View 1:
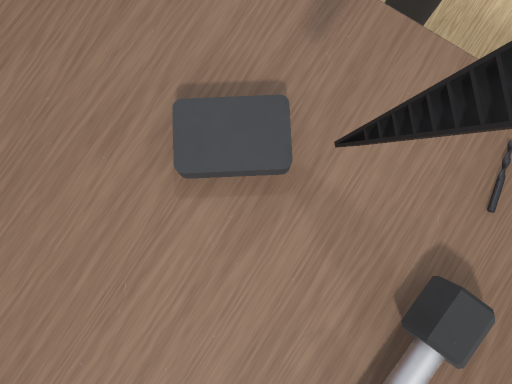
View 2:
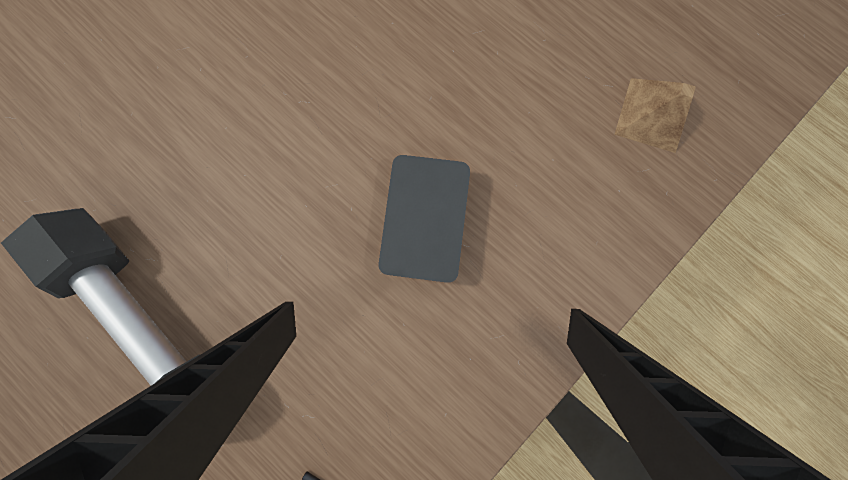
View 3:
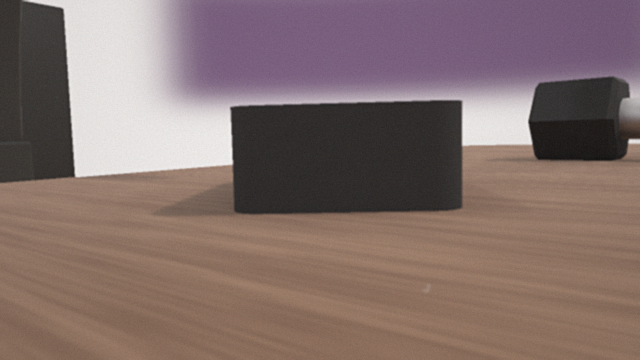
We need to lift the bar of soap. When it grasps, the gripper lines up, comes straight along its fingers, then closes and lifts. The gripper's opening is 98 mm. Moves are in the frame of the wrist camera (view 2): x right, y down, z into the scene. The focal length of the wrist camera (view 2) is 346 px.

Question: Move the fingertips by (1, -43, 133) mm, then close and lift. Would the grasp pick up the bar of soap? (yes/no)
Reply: yes

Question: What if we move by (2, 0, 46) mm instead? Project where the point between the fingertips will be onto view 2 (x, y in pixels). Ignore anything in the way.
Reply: (433, 300)

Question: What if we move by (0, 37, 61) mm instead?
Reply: (428, 363)

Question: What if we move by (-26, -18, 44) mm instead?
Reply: (375, 263)
